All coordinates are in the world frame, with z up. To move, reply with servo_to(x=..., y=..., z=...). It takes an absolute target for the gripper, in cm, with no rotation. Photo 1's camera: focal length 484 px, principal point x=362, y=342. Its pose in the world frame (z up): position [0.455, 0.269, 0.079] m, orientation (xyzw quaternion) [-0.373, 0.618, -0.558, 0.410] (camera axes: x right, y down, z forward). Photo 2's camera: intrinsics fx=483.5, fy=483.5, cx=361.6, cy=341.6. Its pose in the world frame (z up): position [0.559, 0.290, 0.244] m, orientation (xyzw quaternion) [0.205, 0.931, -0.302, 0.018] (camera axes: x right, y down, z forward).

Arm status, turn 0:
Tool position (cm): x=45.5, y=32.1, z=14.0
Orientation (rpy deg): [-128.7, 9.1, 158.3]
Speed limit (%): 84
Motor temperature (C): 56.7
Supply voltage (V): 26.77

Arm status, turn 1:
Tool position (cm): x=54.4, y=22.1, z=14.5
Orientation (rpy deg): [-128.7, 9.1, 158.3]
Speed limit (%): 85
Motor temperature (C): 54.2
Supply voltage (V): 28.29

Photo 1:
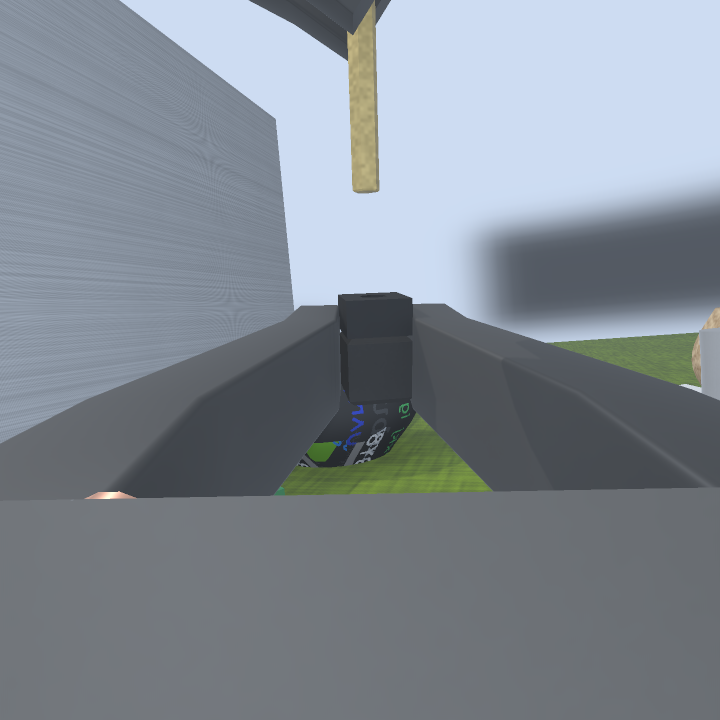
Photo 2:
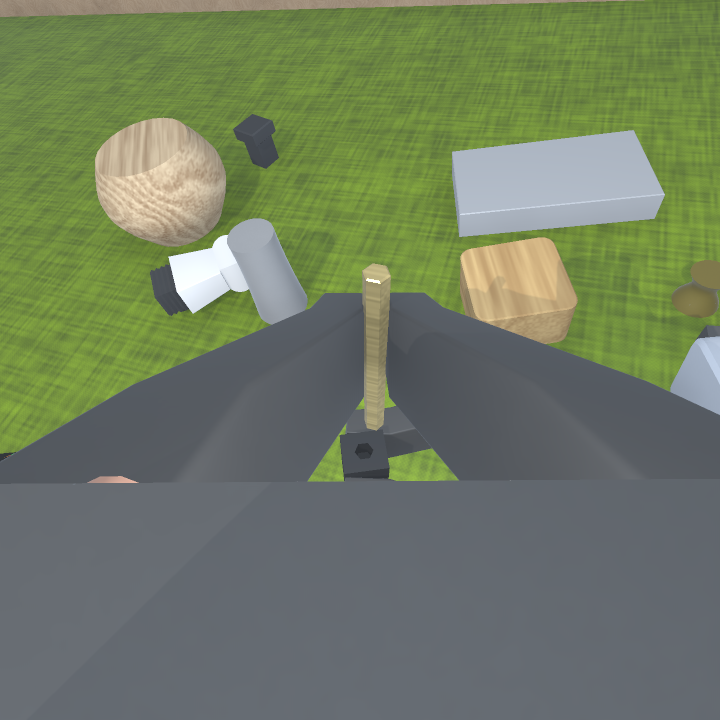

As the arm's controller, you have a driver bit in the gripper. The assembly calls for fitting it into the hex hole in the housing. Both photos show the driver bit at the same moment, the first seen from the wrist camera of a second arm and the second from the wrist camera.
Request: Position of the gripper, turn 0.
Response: x=45.5, y=32.1, z=14.0

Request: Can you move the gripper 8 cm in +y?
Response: servo_to(x=54.4, y=30.1, z=14.5)

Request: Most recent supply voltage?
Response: 28.29 V
